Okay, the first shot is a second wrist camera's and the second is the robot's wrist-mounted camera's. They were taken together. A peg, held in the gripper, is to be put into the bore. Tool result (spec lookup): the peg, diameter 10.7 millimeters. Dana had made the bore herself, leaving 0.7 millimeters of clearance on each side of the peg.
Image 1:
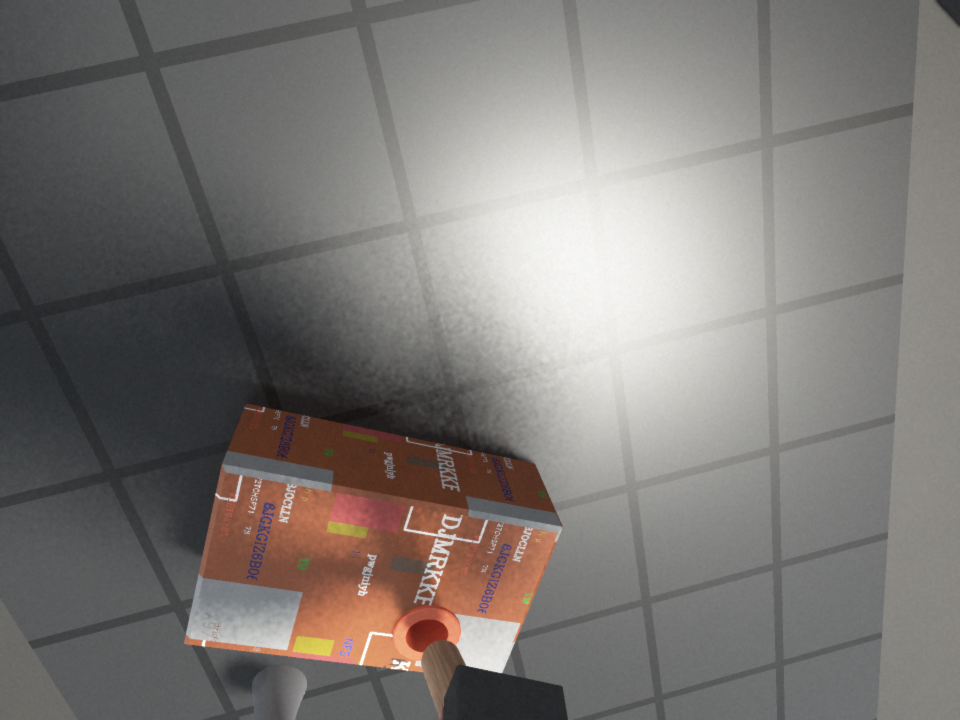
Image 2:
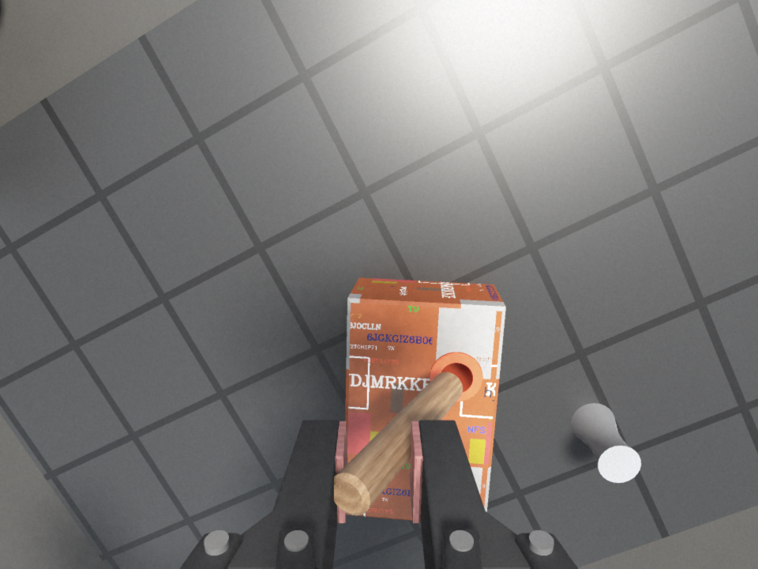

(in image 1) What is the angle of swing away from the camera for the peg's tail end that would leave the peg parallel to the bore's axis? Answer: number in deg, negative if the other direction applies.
20
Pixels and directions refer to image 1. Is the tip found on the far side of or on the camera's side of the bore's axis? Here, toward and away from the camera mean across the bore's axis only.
camera's side
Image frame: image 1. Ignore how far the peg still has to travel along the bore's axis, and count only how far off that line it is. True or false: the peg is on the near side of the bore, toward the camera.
True
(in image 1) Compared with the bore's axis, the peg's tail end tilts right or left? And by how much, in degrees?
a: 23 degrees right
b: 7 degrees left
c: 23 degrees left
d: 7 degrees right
d
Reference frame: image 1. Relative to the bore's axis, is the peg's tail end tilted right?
yes
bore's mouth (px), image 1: (427, 636)
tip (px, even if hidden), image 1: (439, 657)
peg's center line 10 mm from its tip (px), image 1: (447, 675)
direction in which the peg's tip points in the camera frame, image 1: [-0.25, -0.01, 0.97]
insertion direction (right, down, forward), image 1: [-0.15, -0.37, 0.92]
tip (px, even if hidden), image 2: (449, 385)
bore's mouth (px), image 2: (456, 378)
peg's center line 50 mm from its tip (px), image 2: (386, 454)
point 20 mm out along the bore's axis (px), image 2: (459, 402)
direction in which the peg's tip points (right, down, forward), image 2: [0.45, -0.20, 0.87]
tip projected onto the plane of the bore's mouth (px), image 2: (448, 373)
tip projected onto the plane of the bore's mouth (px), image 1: (436, 628)
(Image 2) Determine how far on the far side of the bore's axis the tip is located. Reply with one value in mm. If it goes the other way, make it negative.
-2.3
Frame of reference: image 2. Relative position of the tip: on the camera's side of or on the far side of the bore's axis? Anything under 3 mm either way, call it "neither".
neither
